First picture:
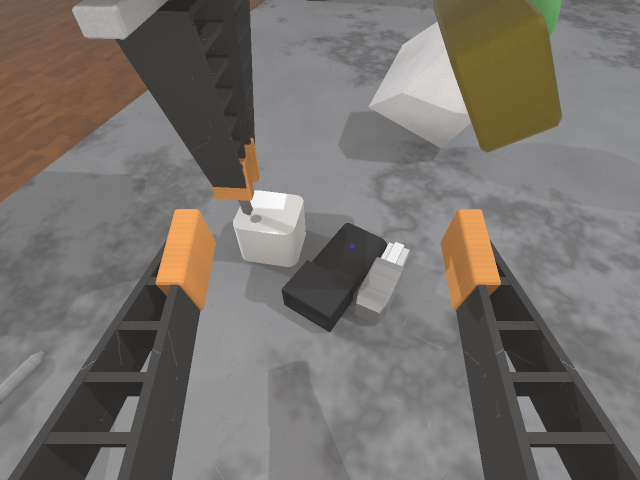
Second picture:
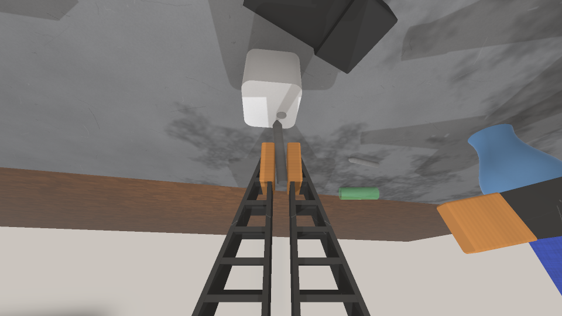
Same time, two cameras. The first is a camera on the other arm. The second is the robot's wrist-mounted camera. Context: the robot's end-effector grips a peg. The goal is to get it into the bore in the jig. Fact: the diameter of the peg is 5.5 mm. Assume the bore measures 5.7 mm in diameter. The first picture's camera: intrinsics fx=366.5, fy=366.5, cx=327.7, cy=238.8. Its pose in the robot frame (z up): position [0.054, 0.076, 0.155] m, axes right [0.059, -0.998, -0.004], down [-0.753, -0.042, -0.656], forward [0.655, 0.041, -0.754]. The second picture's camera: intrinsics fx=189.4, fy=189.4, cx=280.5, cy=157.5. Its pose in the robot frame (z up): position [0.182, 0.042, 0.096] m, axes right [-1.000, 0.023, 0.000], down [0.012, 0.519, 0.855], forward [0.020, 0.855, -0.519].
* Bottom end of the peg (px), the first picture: (249, 214)
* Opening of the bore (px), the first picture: (255, 218)
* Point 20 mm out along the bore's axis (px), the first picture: (249, 189)
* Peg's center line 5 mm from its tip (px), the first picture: (246, 207)
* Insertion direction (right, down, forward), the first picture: [0.00, 0.66, 0.75]
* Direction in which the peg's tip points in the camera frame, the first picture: [0.08, 0.59, 0.80]
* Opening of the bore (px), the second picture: (281, 115)
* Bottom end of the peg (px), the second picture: (276, 120)
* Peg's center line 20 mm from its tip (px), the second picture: (279, 150)
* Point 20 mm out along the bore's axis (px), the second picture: (281, 144)
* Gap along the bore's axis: 0.2 mm
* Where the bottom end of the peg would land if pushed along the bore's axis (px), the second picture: (276, 120)
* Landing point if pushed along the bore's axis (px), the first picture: (249, 214)
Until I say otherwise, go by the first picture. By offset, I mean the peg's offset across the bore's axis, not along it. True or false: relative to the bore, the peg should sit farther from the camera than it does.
False
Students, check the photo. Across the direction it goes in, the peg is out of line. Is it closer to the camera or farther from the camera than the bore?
Farther
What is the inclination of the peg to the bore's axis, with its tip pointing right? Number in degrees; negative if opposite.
+6
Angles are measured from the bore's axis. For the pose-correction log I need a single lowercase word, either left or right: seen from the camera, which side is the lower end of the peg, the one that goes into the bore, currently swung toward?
right
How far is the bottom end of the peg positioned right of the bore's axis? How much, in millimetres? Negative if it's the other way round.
-2.8
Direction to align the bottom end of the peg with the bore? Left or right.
Right
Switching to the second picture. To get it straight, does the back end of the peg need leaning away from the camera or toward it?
Toward the camera
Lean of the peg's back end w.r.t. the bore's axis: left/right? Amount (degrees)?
5° right
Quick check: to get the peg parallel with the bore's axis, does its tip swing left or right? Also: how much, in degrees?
5° right
